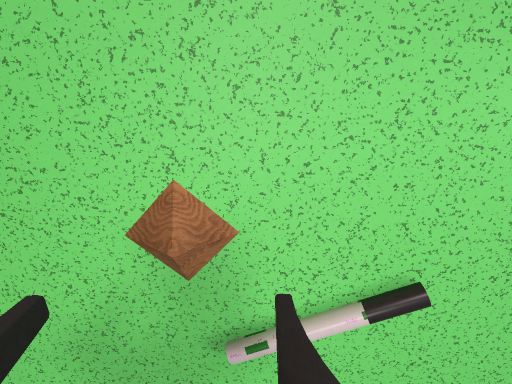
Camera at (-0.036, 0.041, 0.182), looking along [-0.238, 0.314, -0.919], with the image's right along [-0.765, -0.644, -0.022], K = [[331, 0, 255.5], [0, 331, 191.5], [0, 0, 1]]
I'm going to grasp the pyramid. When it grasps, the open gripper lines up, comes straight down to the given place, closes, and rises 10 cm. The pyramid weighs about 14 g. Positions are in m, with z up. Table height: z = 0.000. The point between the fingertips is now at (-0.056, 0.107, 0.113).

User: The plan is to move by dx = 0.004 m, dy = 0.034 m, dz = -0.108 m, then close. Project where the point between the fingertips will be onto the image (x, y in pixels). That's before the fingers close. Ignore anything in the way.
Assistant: (176, 207)

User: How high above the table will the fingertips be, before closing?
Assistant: 0.005 m

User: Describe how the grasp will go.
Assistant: It slips out as the fingers close.
